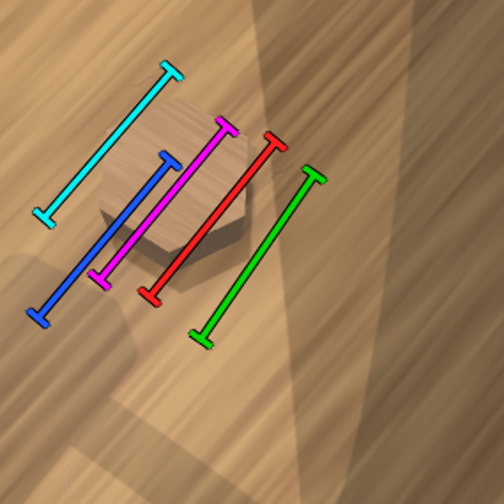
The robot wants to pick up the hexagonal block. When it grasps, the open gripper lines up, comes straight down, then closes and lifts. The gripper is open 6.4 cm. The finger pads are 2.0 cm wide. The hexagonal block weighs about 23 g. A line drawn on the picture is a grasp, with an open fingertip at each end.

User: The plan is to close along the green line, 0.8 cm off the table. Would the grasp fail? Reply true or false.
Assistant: true
